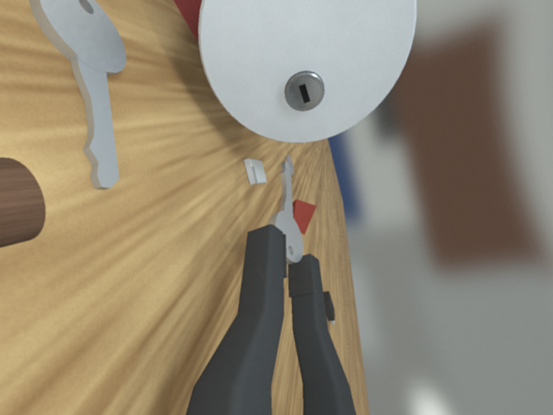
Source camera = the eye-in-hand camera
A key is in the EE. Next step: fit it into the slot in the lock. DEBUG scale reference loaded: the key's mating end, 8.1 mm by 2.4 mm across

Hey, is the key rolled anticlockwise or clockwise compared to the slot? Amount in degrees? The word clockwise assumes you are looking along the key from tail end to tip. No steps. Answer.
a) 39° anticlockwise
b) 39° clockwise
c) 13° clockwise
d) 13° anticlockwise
d
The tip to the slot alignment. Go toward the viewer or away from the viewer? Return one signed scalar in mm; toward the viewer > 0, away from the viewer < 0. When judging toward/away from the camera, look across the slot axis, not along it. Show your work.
Tip at (284, 163), slot at (304, 93)
Gap along the axis ≈ 5.4 mm
Pushed straight in, it lands at (284, 156)
Its miss has a component of 59.5 px away from the viewer
Scale that way ≈ 1.69 px/mm
Offset = 59.5 / 1.69 = 35.2 mm
So: 35.2
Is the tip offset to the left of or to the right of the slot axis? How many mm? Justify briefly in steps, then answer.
Tip at (284, 163), slot at (304, 93)
Gap along the axis ≈ 5.4 mm
Pushed straight in, it lands at (284, 156)
Its miss has a component of 23.5 px to the left
Scale that way ≈ 2.03 px/mm
Offset = 23.5 / 2.03 = 11.6 mm
So: 11.6 mm left
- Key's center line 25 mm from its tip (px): (286, 199)
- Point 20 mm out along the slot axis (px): (308, 121)
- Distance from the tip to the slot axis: 37.0 mm
